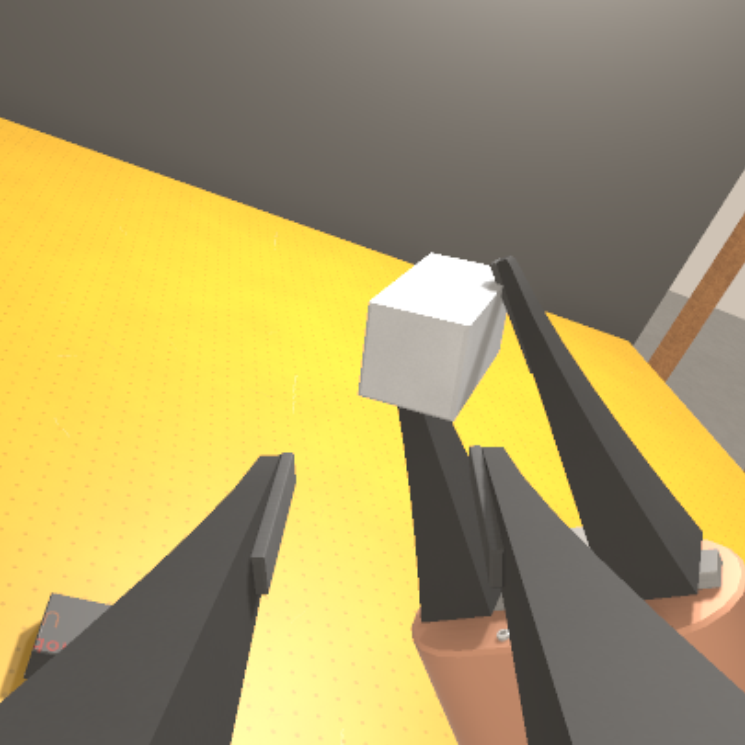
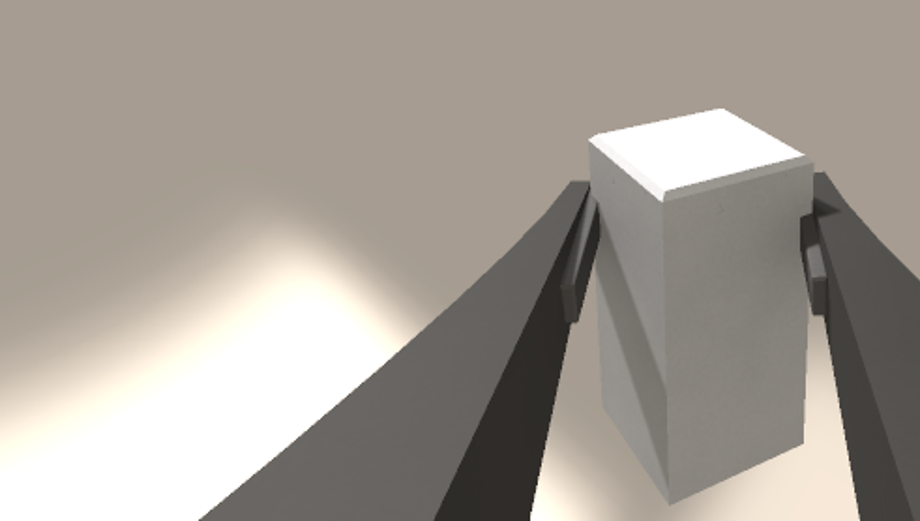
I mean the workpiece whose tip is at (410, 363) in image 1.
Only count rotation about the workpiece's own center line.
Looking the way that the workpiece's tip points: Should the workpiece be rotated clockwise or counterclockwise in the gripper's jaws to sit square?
Clockwise
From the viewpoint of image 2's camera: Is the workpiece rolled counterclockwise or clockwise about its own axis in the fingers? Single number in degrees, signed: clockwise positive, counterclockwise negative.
-31
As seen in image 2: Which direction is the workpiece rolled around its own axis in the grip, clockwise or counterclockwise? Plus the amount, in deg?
Counterclockwise, 31°
